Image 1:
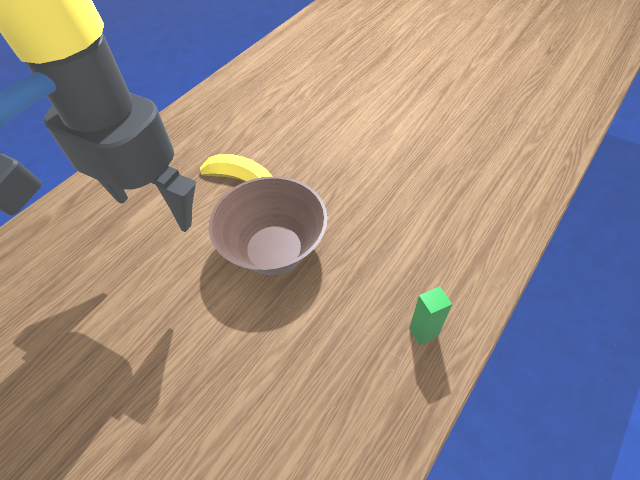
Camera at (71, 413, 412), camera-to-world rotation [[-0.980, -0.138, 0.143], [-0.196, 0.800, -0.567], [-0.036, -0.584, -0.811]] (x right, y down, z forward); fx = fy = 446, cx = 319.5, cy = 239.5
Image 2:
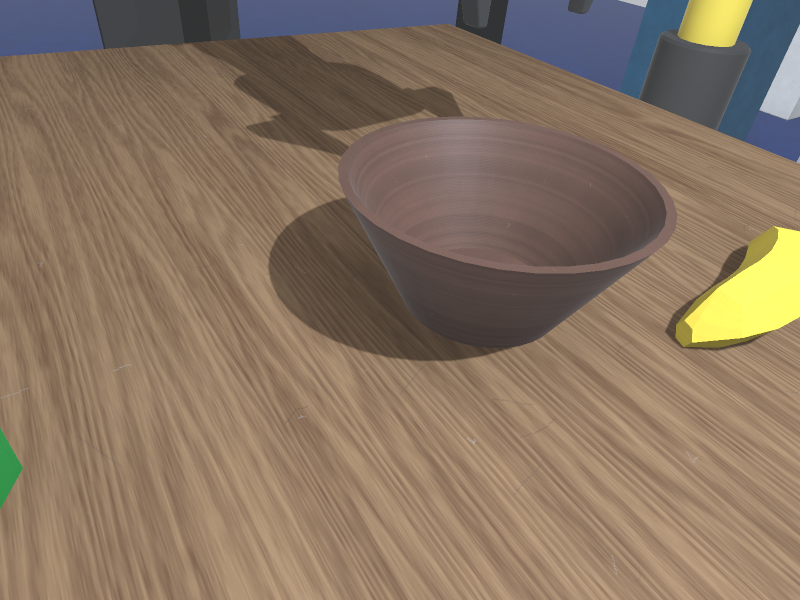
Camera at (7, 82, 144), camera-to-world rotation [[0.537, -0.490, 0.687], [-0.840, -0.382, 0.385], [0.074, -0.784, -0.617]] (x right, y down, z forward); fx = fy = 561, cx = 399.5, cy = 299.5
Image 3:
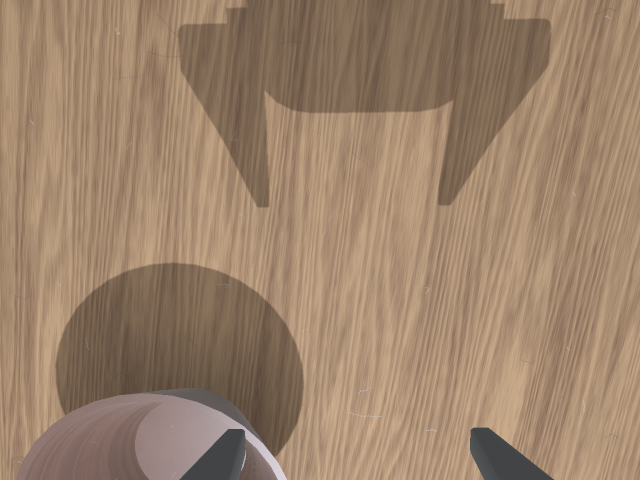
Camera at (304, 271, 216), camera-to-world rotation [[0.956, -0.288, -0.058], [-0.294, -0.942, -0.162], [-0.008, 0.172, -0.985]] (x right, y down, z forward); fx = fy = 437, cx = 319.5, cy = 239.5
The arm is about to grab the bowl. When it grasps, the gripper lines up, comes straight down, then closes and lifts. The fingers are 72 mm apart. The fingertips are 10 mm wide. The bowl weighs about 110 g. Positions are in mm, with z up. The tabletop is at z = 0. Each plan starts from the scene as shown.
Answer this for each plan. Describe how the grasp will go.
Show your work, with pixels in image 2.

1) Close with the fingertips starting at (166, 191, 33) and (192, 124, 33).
Open fingertips: (364, 216) and (549, 248)
Their height above the table: 33 mm
Way in: a finger hits the bowl at (350, 167).
Answer: A finger hits the bowl on the way in.

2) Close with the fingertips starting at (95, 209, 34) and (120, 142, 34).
Open fingertips: (186, 283) and (409, 326)
Their height above the table: 34 mm
Way in: clear.
Between the pads: nothing. They close 7 mm to the side of it.
Answer: The fingers miss it, and close on air.
